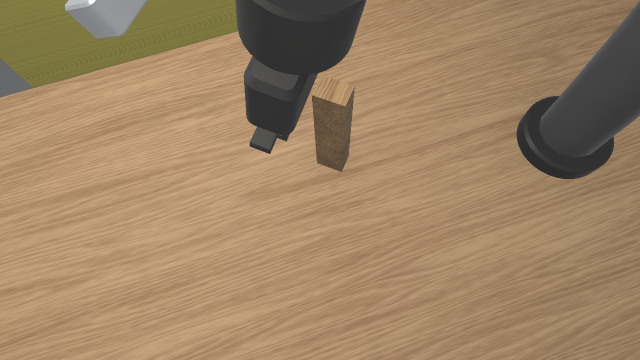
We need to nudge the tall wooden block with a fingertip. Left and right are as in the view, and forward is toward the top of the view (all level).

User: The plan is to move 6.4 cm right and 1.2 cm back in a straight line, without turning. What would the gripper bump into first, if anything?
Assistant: Nothing
